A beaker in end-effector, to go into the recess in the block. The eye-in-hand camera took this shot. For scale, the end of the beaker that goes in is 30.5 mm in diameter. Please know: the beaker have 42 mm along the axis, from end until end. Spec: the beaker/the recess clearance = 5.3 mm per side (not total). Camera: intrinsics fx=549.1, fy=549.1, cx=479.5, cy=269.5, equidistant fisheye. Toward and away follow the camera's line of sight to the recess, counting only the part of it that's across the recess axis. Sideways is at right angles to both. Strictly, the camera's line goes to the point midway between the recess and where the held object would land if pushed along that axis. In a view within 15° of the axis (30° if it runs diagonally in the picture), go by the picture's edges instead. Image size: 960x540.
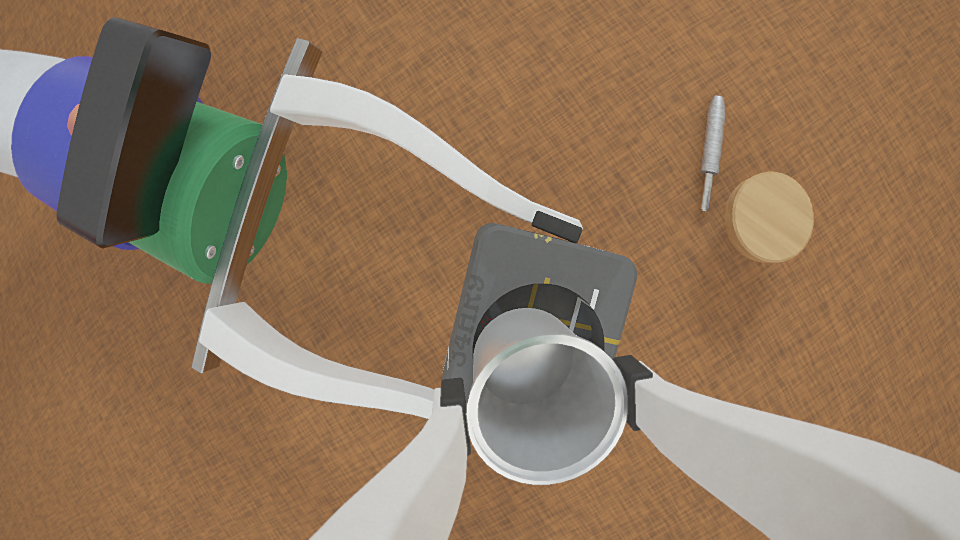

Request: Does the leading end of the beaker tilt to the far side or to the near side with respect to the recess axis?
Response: near side
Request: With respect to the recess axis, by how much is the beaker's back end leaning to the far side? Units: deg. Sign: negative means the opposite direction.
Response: 2
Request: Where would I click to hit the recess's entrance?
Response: [539, 350]
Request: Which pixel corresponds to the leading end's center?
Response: [524, 358]
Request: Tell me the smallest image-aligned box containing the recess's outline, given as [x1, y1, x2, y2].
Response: [472, 283, 604, 412]
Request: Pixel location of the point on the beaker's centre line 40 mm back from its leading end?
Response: [547, 410]
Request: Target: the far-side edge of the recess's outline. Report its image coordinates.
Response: [569, 404]
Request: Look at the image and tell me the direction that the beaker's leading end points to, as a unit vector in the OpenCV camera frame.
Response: [-0.05, -0.15, 0.99]
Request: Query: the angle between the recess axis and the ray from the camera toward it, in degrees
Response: 17 deg
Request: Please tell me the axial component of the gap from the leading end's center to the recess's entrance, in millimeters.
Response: 5 mm
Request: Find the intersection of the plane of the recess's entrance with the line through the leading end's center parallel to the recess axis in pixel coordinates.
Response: [522, 353]
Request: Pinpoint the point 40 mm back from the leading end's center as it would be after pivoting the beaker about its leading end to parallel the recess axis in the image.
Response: [547, 405]
